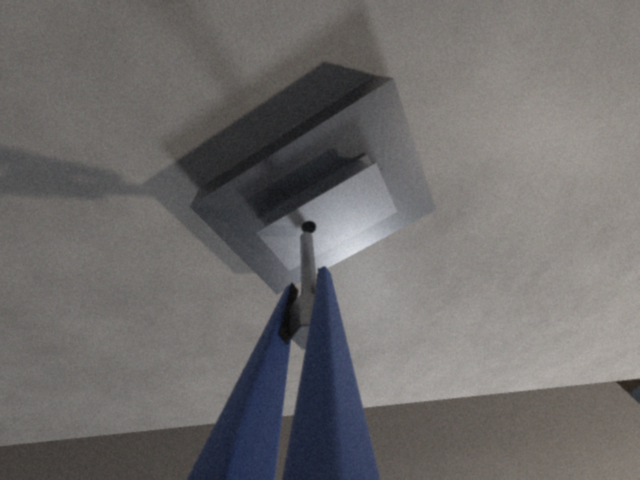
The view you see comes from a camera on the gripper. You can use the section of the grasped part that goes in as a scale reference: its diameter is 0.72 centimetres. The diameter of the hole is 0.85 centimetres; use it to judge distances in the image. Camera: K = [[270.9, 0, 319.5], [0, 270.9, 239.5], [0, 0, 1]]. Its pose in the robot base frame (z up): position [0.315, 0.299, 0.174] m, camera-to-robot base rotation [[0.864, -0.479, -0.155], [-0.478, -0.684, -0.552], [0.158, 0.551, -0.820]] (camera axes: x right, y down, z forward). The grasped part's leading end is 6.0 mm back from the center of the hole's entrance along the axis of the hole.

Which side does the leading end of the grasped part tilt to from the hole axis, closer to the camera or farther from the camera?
farther
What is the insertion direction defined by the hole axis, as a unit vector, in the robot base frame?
[0.00, 0.00, -1.00]
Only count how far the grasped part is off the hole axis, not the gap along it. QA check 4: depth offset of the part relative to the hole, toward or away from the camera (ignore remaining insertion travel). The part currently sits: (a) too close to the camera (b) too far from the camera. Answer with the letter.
b
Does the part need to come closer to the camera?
Yes.
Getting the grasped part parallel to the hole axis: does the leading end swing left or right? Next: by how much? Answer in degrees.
left, 5 deg
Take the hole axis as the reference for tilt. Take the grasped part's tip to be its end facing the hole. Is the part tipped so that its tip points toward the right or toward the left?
Its tip points toward the right.
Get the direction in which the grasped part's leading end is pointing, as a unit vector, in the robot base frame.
[0.07, -0.06, -1.00]
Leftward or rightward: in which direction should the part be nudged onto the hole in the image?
Rightward
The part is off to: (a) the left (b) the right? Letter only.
a
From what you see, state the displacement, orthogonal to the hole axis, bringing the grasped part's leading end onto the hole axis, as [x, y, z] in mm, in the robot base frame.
[3.2, 1.4, 0.0]
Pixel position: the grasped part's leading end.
(306, 237)
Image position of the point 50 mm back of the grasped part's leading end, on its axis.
(310, 304)
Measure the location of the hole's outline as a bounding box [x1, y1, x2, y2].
[301, 221, 316, 233]
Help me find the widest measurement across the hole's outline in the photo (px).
15 px
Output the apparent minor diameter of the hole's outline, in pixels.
13 px
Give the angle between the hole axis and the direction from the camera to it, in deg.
32 deg
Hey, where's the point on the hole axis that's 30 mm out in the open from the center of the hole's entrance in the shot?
(316, 259)
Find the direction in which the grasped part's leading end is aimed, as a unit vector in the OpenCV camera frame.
[-0.07, -0.54, 0.84]
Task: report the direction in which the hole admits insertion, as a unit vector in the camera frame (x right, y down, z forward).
[-0.16, -0.55, 0.82]
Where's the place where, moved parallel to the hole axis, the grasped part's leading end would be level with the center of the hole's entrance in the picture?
(305, 232)
